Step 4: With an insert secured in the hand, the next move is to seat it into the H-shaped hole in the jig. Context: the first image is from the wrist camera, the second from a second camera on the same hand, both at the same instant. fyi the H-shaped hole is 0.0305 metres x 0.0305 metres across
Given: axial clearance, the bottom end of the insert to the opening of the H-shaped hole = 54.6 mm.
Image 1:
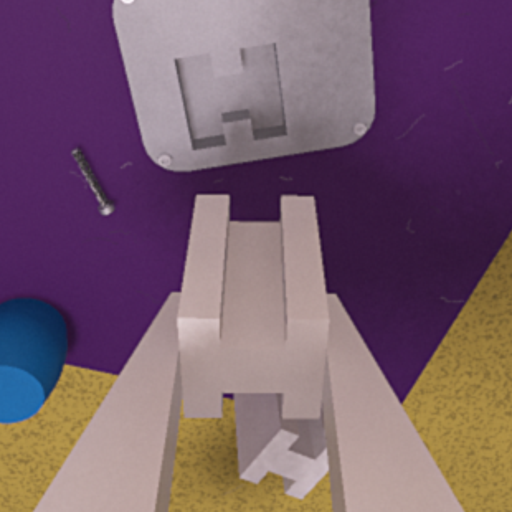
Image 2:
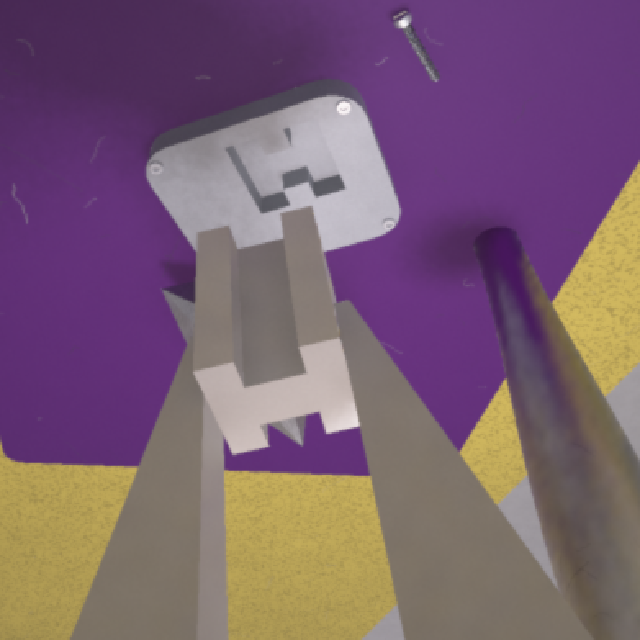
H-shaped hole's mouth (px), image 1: (232, 98)
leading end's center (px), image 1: (254, 242)
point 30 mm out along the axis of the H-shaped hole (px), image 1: (238, 138)
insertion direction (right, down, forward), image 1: [-0.09, -0.44, 0.89]
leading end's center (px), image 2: (268, 261)
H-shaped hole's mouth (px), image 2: (287, 169)
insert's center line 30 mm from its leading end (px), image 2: (278, 359)
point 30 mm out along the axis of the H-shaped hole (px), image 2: (289, 234)
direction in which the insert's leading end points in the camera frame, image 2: [-0.10, -0.56, 0.82]
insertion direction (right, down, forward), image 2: [-0.03, -0.63, 0.77]
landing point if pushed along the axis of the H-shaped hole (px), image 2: (268, 130)
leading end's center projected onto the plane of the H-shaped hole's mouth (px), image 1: (240, 146)

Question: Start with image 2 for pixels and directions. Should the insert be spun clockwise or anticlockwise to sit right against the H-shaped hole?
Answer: anticlockwise

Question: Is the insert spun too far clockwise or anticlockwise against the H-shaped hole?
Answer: clockwise

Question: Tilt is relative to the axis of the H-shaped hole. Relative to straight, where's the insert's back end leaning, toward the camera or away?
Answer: It's leaning toward the camera.

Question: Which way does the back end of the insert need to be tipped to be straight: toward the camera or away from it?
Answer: The back end needs to be tipped away from the camera.

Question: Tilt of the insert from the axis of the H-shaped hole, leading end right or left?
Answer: left

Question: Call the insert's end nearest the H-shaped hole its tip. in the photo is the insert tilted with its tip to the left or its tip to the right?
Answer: left

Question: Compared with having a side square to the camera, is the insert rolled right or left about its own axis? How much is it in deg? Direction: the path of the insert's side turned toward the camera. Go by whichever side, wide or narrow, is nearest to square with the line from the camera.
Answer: left, 9°

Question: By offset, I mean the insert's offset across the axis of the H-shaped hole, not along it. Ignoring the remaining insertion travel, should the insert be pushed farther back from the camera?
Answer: Yes.

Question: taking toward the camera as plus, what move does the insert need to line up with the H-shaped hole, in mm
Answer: -15.7 mm

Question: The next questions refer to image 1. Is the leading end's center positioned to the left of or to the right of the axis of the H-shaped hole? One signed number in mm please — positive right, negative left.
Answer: 0.3
